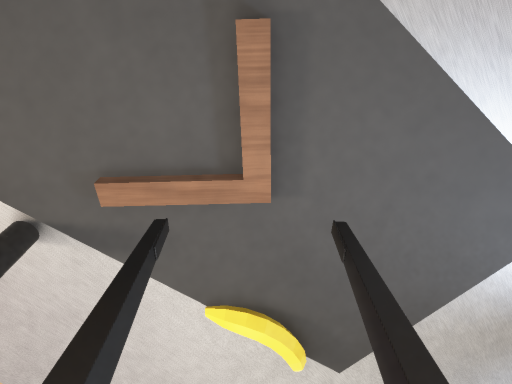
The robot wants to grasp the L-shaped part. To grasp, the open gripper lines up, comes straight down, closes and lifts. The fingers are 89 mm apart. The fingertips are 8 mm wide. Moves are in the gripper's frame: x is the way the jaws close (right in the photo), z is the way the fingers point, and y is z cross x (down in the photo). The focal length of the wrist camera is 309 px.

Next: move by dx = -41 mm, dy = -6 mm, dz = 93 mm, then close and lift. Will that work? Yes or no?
No

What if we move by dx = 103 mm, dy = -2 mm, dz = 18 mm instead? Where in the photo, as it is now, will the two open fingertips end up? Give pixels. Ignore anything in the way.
(349, 206) and (496, 208)

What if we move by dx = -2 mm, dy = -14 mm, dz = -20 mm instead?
(149, 225) and (340, 227)
